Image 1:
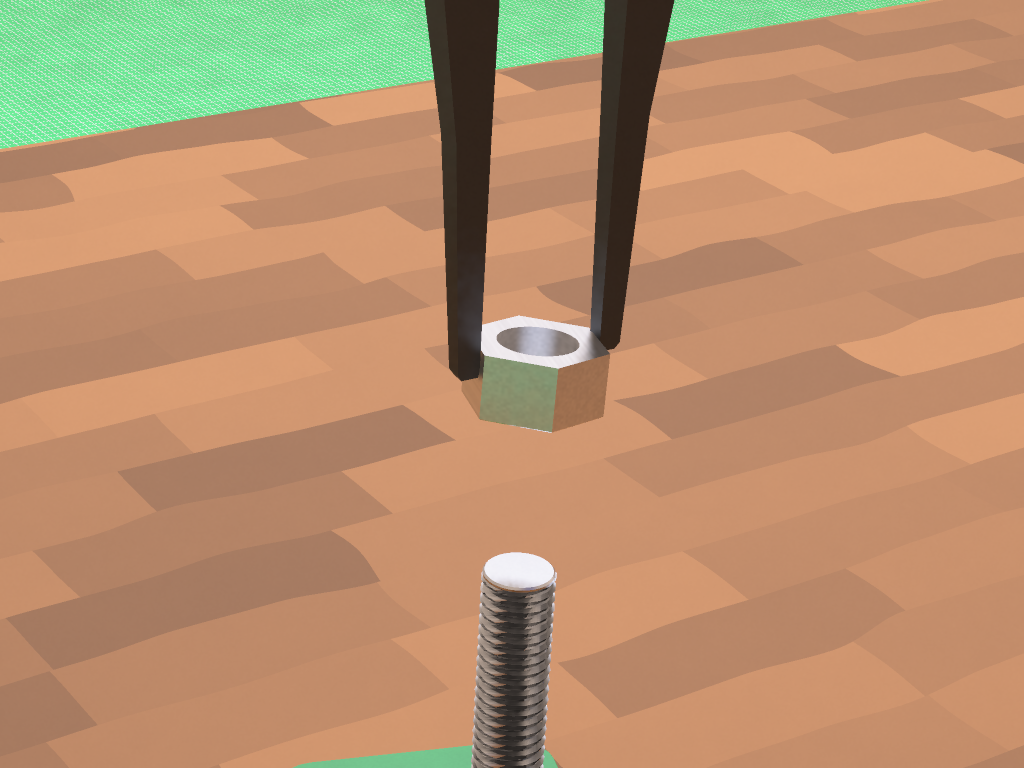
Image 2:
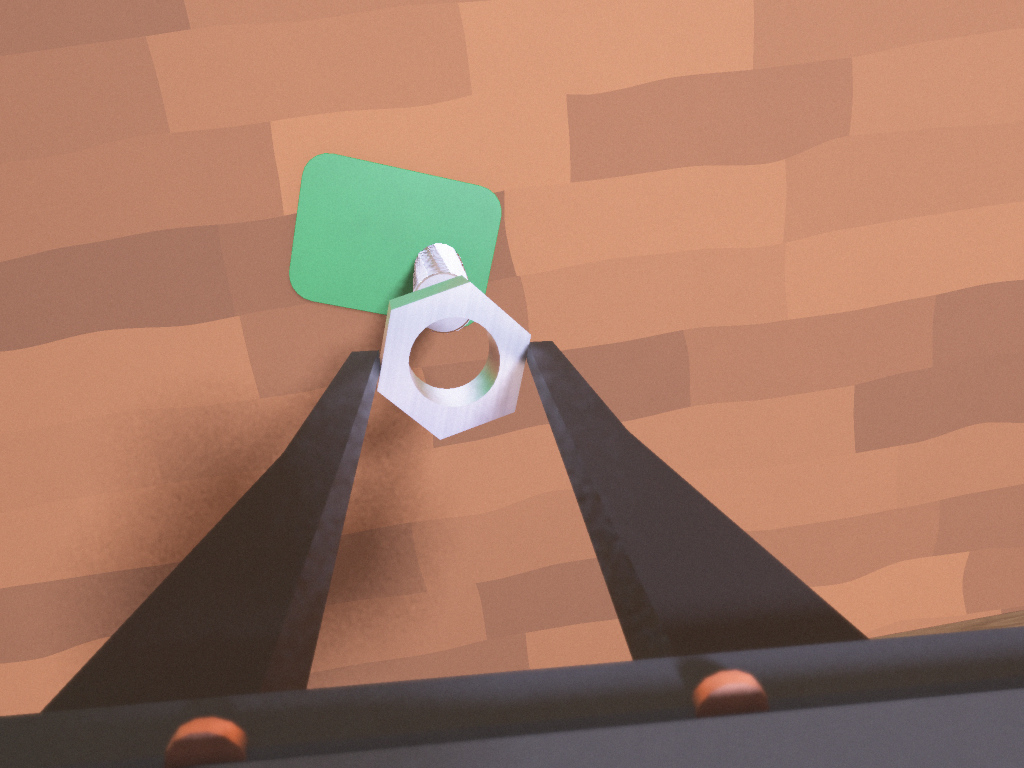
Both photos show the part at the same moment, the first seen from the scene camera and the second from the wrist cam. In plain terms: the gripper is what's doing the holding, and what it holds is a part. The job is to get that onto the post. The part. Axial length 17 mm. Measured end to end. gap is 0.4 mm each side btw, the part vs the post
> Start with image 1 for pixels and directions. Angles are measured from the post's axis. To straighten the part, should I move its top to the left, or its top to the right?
Top to the left

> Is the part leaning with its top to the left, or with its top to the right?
Top to the right

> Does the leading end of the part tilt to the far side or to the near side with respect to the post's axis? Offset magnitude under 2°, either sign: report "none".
Near side
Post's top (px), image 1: [519, 569]
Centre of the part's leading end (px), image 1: [531, 404]
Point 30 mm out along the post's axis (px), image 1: [525, 468]
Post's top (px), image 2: [443, 303]
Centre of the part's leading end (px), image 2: [447, 348]
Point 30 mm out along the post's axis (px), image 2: [446, 324]
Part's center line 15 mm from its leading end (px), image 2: [454, 360]
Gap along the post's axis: 49 mm
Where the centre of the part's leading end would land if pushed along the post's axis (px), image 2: [442, 309]
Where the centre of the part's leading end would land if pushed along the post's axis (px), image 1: [521, 573]

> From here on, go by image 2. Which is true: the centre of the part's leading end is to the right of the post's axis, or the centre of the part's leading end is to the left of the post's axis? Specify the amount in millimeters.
0 mm
